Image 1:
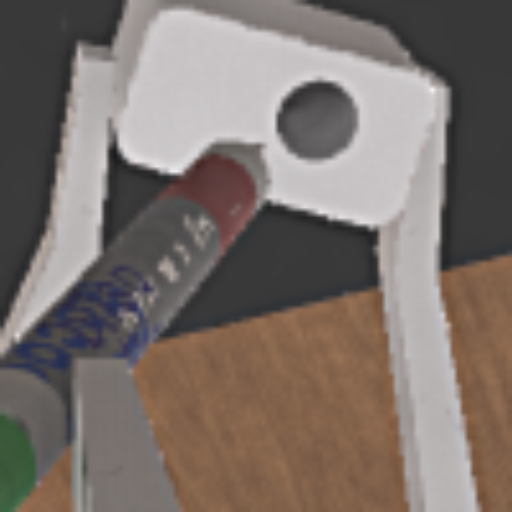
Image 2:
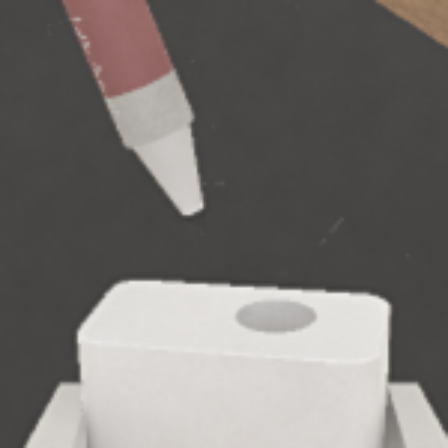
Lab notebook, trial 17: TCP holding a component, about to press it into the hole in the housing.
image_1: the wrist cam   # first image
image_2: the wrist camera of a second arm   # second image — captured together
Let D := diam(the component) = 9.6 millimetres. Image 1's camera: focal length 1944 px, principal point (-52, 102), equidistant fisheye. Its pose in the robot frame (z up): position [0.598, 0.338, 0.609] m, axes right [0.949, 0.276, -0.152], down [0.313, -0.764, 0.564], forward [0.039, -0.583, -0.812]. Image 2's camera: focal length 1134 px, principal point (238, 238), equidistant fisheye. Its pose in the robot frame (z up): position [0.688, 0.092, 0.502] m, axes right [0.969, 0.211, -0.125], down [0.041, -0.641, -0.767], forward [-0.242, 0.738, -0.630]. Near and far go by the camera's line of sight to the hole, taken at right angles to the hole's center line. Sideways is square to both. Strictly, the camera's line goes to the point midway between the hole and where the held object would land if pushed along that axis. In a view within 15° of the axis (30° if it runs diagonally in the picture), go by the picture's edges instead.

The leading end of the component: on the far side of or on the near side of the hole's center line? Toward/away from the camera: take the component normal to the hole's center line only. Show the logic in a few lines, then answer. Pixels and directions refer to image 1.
Image 1: leading end at (259, 146), hole at (317, 121)
Image 2: leading end at (203, 235), hole at (275, 315)
Let g be the gap along the axis, d the offset away from image 1's camera, and s the offset to the right in image 1
s ≈ -8.3 mm
In image 1 it looks -1.0 mm out along the axis: 0.33 g + 0.94 d + 0.05 s = -1.0
In image 2 it looks 10.6 mm out along the axis: 0.92 g - 0.33 d + 0.23 s = 10.6
Solving: g = 11.9 mm, d = -4.8 mm
Final answer: Near side
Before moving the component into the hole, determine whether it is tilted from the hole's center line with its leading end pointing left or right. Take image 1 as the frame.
Right
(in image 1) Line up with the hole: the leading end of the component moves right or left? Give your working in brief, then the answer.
Leading end at (259, 146), hole at (317, 121)
Gap along the axis ≈ 12.0 mm
Pushed straight in, it lands at (247, 119)
Its miss has a component of 62.0 px left
Scale that way ≈ 7.51 px/mm
Offset = 62.0 / 7.51 = 8.3 mm
Final answer: Right
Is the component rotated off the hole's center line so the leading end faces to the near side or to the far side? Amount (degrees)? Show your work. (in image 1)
Leading end at (259, 146)
50 mm back along its center line: (152, 267)
If it were straight, that would be at (324, 289)
The difference has a component of 86.3 px to the near side
At about 9.01 px/mm, that's 86.3 / 9.01 = 9.6 mm
Its rear end leans asin(9.6 / 50) = 11° that way, so its leading end points to the far side
Final answer: 11° to the far side
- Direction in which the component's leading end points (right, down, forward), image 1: [0.37, -0.23, 0.90]
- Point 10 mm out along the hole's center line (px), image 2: (275, 247)
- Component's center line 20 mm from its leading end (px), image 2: (145, 98)
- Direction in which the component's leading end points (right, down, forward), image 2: [0.36, 0.88, 0.32]
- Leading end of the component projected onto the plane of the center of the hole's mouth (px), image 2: (205, 318)
